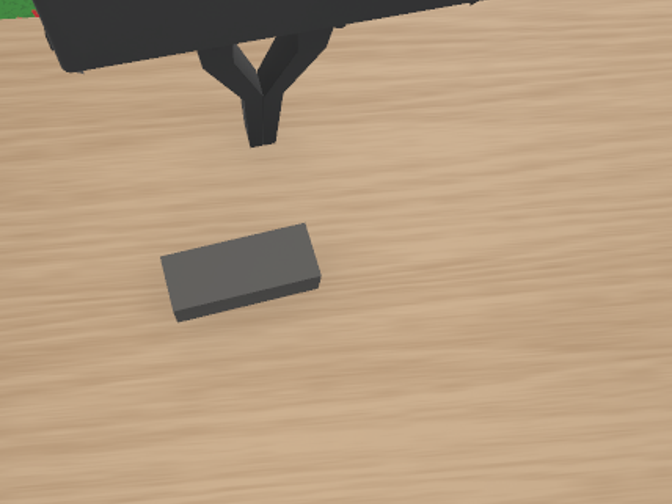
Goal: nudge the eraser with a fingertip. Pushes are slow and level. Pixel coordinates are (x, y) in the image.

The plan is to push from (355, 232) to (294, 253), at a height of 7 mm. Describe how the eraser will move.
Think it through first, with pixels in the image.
In the image, it goes mostly left.
The center of mass is at (240, 272).
The push's line passes through the center of mass.
Pushing left, through the center of mass, slides it with almost no turn.
Answer: It slides along with almost no turn.
